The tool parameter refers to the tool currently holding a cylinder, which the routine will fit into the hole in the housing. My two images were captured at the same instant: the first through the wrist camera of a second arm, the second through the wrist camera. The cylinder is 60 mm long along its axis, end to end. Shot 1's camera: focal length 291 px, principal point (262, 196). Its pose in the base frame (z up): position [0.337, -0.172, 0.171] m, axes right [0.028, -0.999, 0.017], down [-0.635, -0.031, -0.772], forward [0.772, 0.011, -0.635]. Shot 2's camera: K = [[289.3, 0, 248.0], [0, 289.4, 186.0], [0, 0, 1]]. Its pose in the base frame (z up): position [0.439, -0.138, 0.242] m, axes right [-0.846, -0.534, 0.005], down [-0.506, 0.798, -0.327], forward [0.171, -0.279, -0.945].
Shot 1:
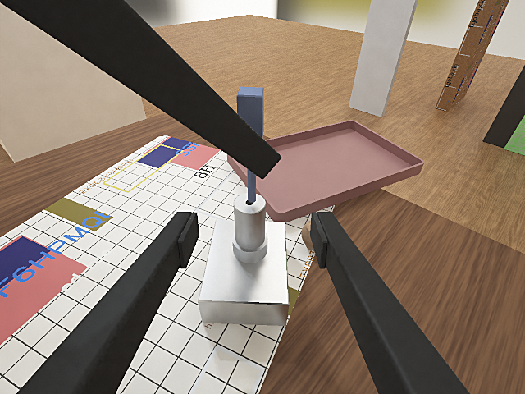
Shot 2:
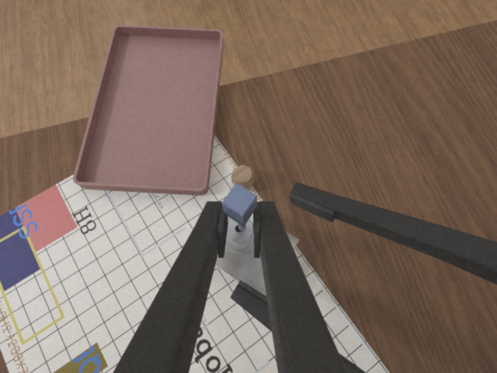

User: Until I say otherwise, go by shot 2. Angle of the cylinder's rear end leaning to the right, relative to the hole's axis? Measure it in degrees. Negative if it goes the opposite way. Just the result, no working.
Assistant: 0
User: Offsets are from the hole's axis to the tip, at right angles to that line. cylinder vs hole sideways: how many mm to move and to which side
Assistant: 2 mm, left
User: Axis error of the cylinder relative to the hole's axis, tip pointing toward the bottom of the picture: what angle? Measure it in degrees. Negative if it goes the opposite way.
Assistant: 0
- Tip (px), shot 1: (252, 200)
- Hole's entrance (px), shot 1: (249, 202)
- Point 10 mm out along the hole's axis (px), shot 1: (249, 188)
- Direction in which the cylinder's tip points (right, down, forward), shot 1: [-0.01, 0.77, 0.63]
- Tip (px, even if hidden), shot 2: (242, 227)
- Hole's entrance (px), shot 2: (238, 228)
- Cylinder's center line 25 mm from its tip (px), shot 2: (241, 218)
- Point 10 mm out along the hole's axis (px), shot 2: (238, 225)
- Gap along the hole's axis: 3 mm
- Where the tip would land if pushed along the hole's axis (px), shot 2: (242, 228)
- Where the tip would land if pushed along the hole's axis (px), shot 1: (252, 204)
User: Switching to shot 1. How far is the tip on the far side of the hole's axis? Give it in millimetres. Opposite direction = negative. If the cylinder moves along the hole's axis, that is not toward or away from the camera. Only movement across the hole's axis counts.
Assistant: -2
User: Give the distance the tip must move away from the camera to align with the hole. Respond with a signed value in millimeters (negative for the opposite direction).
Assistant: 2
